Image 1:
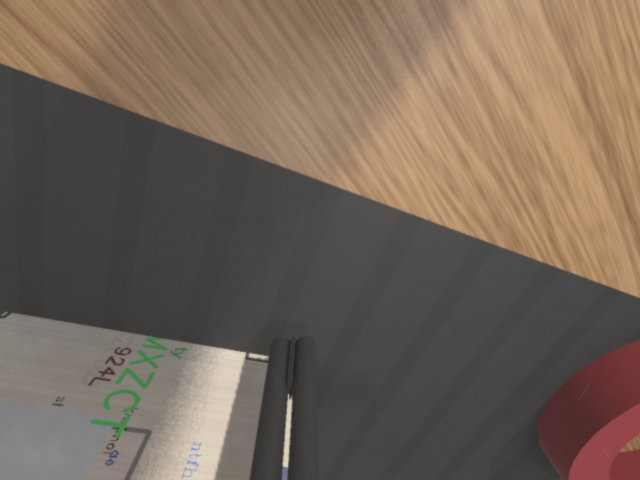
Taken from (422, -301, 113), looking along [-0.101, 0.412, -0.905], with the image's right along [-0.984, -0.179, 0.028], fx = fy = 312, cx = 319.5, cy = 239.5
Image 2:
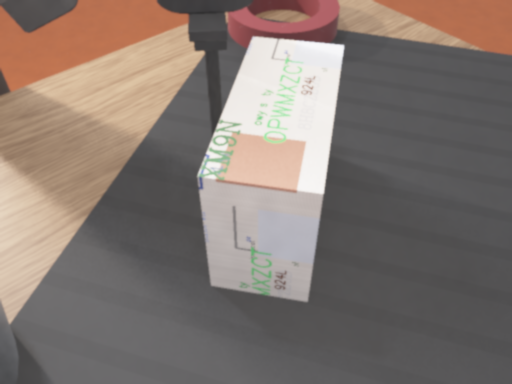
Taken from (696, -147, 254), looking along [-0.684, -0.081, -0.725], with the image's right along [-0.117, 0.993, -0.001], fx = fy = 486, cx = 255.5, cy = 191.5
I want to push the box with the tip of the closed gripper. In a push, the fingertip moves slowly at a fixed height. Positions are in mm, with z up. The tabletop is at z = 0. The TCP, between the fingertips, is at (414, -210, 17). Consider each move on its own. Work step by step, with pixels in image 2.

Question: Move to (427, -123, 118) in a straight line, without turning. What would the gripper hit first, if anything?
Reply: Path of the gripper's tip: (217, 132) to (352, 22)
Height above the table: 17 mm to 118 mm
After 31 mm, a finger hits the box at (249, 116).
Answer: The box

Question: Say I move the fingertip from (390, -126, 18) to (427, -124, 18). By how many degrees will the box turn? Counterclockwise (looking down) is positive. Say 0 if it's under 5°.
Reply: Center of mass: (278, 162)
Path: (329, 119) to (330, 151)
Looking along the push, its line passes 37 mm left of the center of mass.
Pushing on the left turns it clockwise.
Answer: -12

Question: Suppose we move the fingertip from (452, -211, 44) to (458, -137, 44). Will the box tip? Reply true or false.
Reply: Center of mass: (278, 162)
Path: (204, 137) to (314, 151)
The push is 44 mm up, and the edge of the base is 32 mm past the center of mass.
Tipping takes table friction over about 0.7, and most tables have less.
Answer: false
